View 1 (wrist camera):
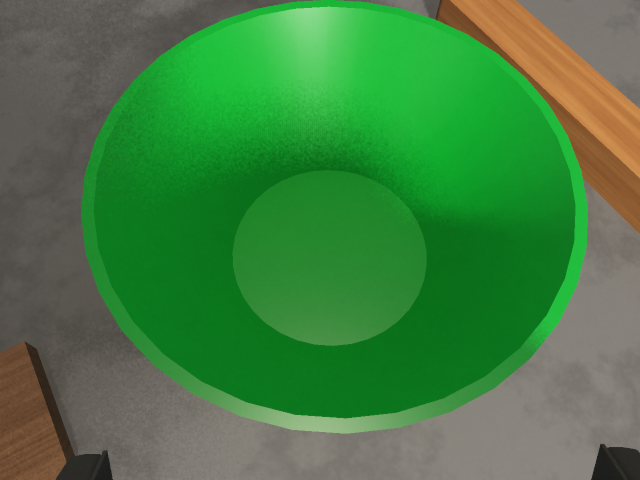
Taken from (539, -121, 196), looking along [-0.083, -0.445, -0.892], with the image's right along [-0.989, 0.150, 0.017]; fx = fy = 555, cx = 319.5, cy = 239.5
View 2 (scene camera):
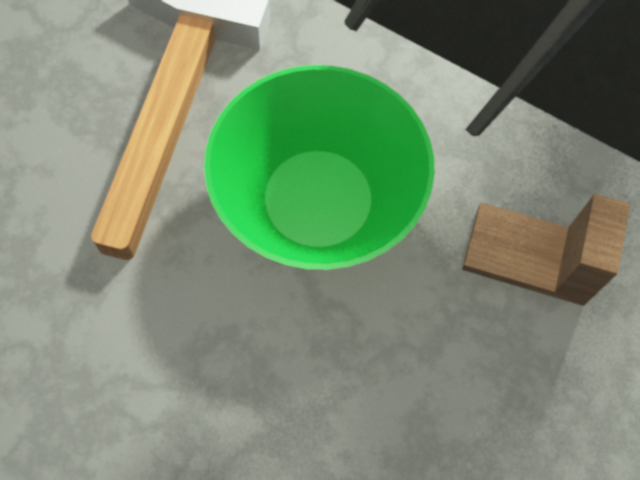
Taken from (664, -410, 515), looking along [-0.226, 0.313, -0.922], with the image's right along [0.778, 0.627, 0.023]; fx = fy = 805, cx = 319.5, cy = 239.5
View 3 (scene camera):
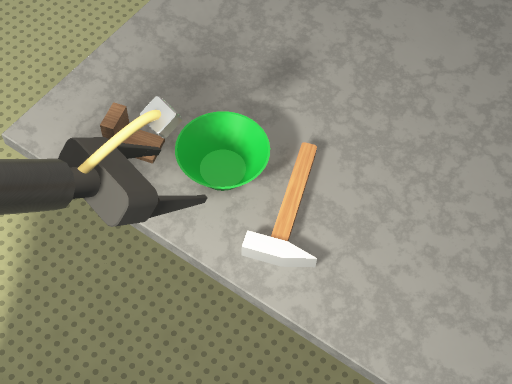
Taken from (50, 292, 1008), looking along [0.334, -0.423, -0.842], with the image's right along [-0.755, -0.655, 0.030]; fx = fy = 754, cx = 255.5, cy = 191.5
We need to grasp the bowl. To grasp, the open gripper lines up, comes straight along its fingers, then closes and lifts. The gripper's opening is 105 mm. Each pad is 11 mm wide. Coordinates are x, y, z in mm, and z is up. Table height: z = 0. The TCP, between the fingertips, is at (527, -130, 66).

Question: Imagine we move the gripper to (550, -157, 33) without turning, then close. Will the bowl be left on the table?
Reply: Yes

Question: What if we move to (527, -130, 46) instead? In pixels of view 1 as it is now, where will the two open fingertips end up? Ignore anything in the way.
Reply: (137, 476) and (558, 470)

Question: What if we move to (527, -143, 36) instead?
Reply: (147, 430) and (527, 425)
